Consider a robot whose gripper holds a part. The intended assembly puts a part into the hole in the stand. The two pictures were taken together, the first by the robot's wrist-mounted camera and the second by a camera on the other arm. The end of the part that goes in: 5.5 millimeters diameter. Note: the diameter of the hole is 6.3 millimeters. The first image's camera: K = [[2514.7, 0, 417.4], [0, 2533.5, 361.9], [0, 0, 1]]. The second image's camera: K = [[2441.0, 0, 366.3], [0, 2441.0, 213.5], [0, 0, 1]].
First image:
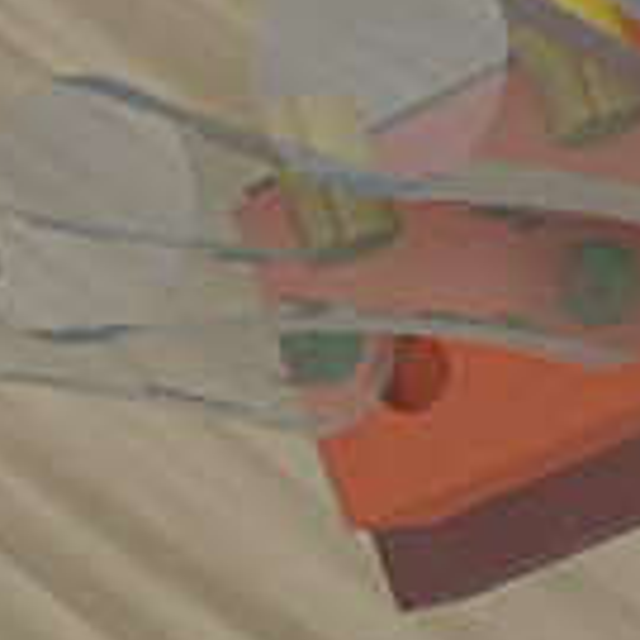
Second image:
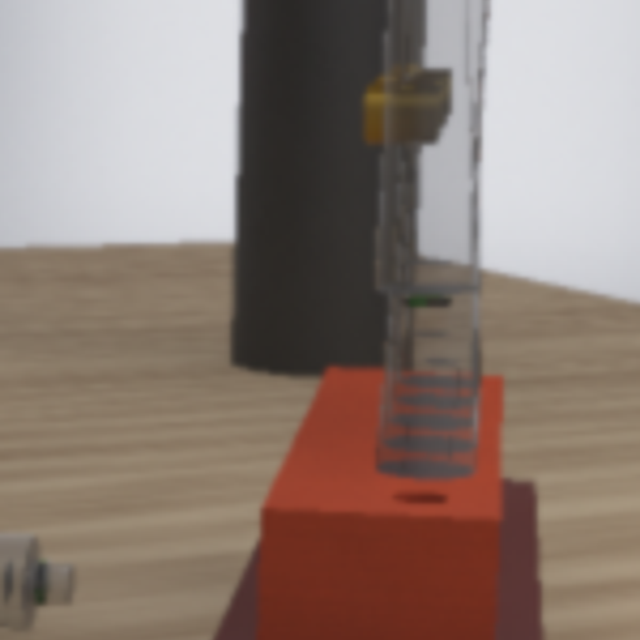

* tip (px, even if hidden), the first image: [344, 348]
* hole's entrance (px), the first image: [410, 370]
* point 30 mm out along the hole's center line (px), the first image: [217, 363]
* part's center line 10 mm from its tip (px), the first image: [277, 337]
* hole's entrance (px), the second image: [420, 497]
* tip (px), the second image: [428, 333]
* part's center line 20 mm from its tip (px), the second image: [428, 155]
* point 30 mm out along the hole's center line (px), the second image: [430, 231]
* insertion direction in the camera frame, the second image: [-0.04, 0.99, 0.10]
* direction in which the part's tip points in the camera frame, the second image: [0.00, 1.00, 0.08]
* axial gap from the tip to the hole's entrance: 18 mm
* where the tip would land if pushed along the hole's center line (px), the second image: [422, 491]
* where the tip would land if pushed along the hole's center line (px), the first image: [449, 353]
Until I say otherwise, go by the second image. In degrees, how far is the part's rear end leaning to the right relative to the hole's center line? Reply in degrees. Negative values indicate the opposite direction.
-2
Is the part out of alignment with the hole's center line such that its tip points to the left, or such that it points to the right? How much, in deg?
right, 2°
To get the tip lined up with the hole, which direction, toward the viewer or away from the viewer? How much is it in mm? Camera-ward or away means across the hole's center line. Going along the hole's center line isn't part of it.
toward, 3 mm
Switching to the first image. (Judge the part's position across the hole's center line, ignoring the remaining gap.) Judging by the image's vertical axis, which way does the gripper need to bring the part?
Down
